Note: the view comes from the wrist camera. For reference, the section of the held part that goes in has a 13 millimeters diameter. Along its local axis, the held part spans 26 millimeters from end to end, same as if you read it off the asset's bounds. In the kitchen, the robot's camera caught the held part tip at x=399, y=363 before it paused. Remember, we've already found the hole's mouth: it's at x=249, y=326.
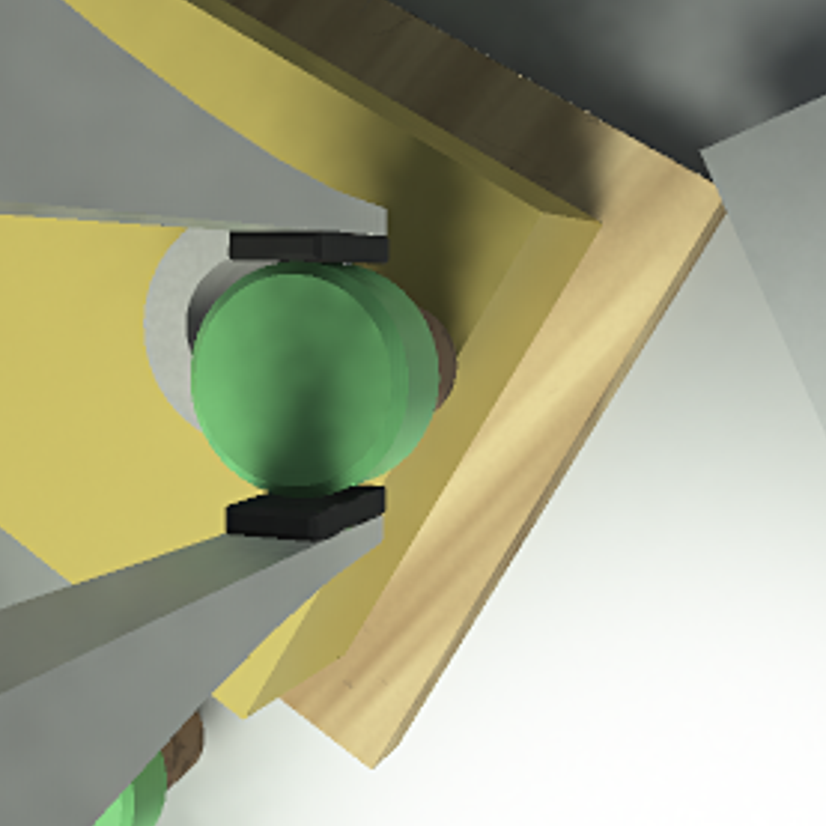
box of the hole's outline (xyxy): [186, 255, 315, 397]
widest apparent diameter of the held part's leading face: 119 px
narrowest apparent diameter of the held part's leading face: 112 px
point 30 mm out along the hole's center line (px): x=89, y=336

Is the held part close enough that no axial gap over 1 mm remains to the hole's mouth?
yes
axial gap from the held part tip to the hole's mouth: 0 mm
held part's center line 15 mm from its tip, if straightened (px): x=341, y=372
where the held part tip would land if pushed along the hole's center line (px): x=400, y=363

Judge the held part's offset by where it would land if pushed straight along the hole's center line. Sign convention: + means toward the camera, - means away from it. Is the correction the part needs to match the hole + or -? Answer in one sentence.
The correction is -.

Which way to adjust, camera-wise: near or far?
Far.

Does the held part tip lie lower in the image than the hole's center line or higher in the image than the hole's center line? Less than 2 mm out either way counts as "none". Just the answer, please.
lower
